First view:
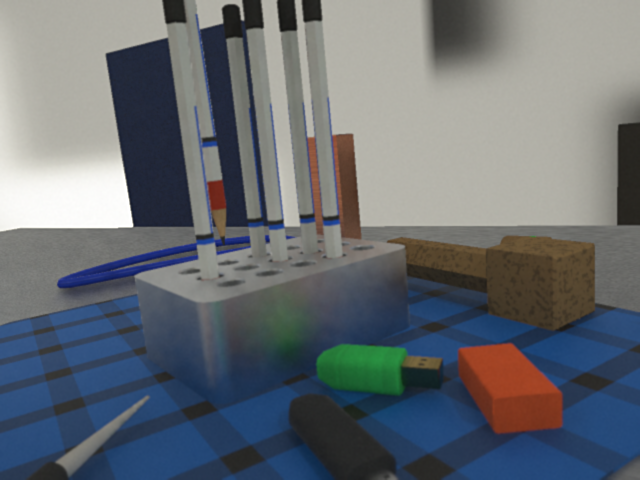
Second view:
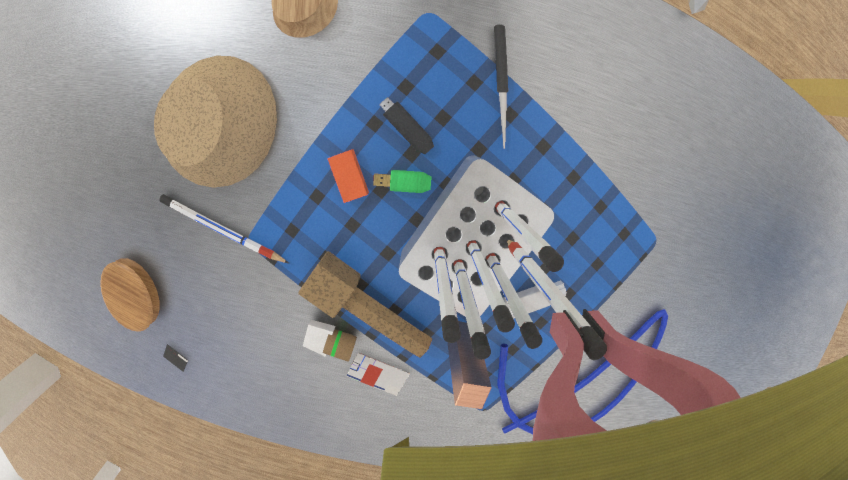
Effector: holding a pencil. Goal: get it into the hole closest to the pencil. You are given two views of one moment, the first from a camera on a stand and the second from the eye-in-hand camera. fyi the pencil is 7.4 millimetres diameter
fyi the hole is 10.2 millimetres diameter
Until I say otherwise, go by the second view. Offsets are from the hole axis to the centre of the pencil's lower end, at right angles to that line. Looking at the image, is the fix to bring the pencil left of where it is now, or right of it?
The fix is to bring it right.
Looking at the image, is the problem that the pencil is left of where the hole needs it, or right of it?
It's left of it.
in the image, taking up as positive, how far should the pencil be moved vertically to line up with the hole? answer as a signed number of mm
-3.5 mm
